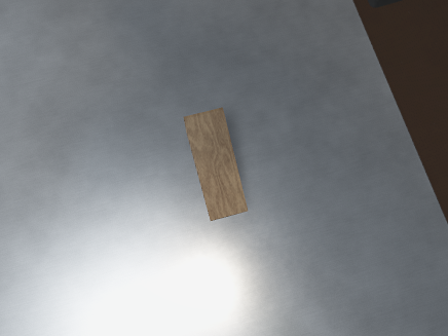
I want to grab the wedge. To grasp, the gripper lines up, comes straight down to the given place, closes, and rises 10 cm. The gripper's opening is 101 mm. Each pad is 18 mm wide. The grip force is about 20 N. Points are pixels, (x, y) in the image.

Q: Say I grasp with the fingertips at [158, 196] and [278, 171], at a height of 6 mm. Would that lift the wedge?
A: Yes
